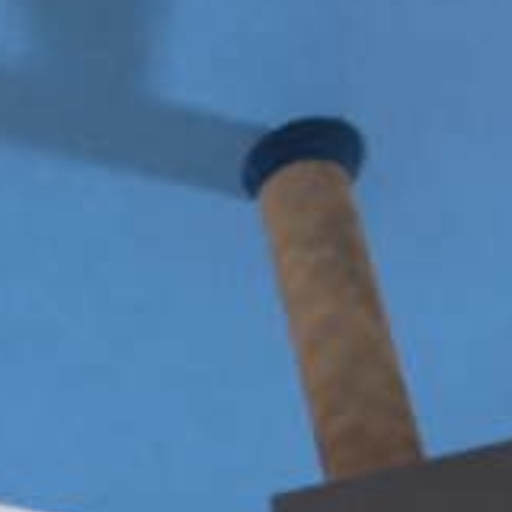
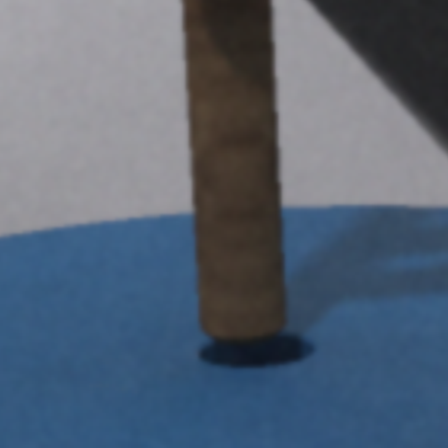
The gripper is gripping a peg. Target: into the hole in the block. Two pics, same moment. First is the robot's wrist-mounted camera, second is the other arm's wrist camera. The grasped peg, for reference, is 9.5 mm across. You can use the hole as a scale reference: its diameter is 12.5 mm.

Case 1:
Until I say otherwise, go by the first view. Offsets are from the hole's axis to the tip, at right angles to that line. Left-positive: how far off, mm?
0.8 mm
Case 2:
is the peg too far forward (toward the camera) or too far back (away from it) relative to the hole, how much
too far back, 1.1 mm
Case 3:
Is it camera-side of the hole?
No.
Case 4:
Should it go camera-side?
Yes.
